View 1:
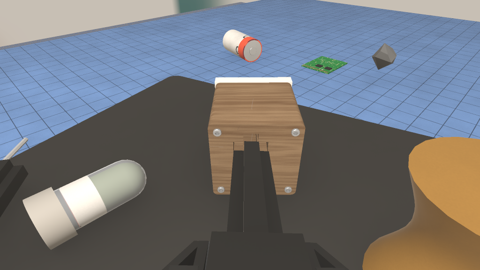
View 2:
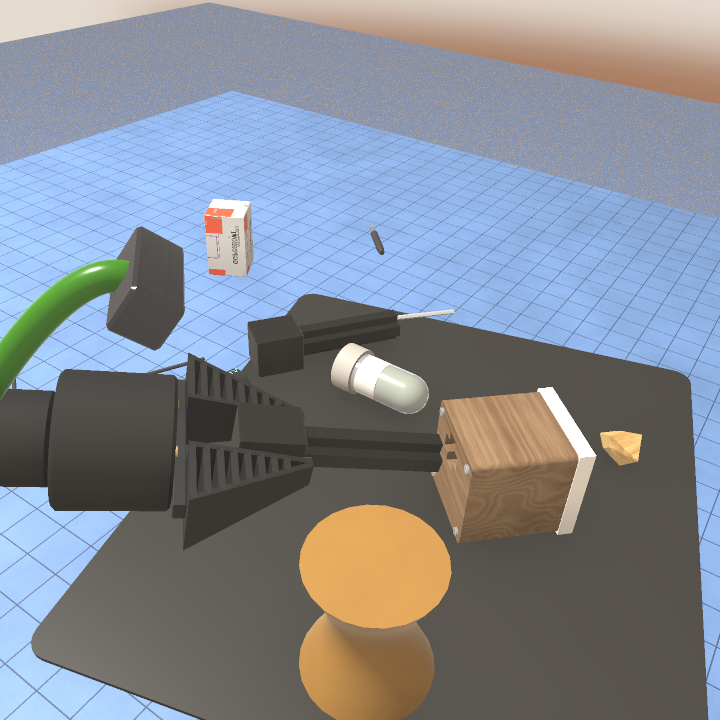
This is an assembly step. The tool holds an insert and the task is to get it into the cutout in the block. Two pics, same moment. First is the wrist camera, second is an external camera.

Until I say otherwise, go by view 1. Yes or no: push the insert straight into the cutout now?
No. Tilt the insert's back end 11° to the far side, pivoting on its leading end. Then slide it straight in.
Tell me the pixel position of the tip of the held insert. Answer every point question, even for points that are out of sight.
(251, 157)
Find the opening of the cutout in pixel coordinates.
(250, 147)
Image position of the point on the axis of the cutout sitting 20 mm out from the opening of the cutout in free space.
(251, 169)
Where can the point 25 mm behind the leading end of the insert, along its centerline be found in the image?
(251, 180)
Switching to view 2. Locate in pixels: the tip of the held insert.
(435, 453)
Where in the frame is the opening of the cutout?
(450, 451)
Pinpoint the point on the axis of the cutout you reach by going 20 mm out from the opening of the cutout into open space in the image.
(415, 455)
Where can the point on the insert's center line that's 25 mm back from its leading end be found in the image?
(392, 450)
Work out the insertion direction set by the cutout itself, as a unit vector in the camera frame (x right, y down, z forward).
[0.98, -0.07, 0.18]
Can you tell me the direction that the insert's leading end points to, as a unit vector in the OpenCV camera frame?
[0.96, 0.08, 0.28]
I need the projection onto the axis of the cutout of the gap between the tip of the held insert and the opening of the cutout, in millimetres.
9
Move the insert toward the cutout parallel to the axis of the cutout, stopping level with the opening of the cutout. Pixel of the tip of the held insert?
(450, 451)
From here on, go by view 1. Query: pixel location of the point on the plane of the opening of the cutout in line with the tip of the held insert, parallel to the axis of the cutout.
(250, 148)
